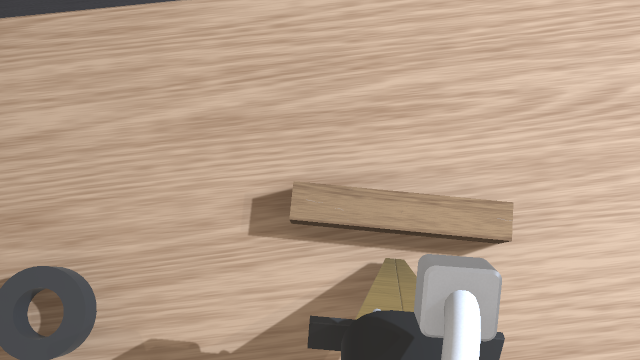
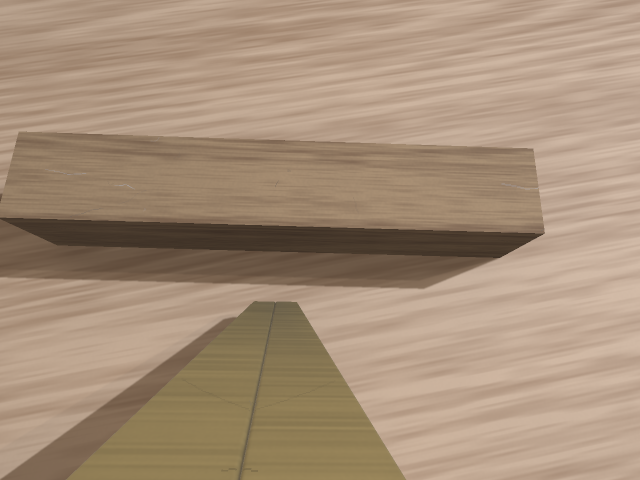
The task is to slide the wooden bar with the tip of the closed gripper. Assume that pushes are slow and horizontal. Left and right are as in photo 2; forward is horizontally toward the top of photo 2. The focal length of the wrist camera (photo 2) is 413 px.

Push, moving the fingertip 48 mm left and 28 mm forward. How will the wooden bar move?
It slides, and turns clockwise by about 5° (seen from above).

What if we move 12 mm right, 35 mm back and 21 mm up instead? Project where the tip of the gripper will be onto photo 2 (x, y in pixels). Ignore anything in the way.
(320, 458)

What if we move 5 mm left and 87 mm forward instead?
(267, 59)

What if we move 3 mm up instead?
(274, 308)
